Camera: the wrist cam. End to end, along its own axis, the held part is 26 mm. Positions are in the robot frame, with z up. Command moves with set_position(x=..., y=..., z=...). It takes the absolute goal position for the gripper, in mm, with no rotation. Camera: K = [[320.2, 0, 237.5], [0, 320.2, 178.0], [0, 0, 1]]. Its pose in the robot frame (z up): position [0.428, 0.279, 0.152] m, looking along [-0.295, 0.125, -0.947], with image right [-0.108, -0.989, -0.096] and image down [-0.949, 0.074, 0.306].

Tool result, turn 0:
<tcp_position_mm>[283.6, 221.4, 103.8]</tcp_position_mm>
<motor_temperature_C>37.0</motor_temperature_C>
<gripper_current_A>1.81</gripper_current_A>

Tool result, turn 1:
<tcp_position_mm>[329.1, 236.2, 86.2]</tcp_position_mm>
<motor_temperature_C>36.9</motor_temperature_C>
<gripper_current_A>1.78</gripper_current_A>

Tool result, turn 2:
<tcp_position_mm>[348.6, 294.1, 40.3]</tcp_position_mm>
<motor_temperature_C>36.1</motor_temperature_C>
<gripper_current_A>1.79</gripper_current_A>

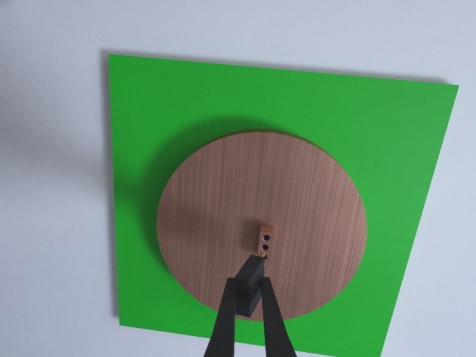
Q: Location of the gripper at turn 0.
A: [283.6, 221.4, 103.8]
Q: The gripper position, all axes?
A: [348.6, 294.1, 40.3]
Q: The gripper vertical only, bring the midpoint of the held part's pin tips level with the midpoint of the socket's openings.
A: set_position(x=348.6, y=294.1, z=32.8)
